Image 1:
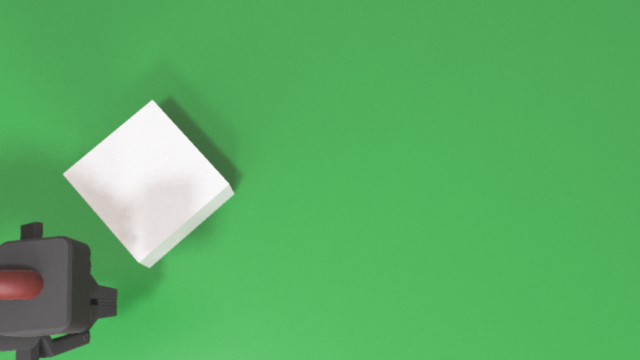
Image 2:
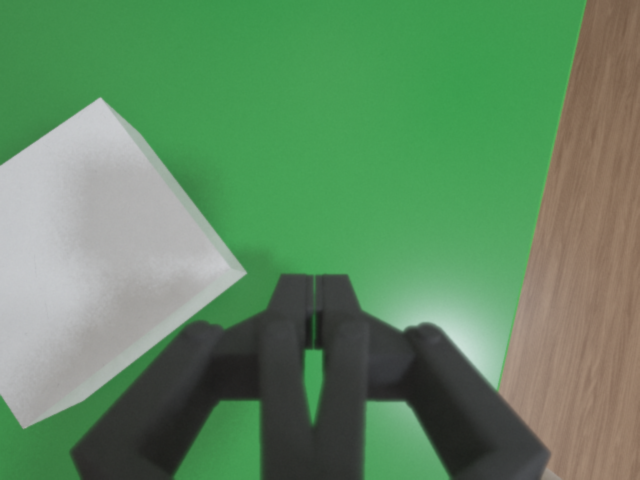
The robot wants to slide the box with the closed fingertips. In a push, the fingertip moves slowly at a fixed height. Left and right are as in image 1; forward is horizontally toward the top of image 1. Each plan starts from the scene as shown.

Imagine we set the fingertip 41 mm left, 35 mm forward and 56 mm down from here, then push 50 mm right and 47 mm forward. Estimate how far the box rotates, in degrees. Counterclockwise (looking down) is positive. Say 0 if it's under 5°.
8

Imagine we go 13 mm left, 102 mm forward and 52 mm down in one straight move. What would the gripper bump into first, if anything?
The box

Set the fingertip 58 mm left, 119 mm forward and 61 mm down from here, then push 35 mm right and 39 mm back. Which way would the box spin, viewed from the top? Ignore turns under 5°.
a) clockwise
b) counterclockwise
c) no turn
b

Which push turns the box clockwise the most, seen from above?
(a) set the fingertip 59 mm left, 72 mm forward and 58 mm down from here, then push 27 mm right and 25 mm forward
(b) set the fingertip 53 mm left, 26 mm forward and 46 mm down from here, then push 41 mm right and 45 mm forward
(a)

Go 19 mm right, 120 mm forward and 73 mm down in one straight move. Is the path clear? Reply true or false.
false

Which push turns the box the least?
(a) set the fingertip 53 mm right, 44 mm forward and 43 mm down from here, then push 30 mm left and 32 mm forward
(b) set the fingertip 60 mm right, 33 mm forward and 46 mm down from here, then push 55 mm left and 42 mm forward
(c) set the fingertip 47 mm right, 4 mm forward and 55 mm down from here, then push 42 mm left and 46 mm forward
(a)
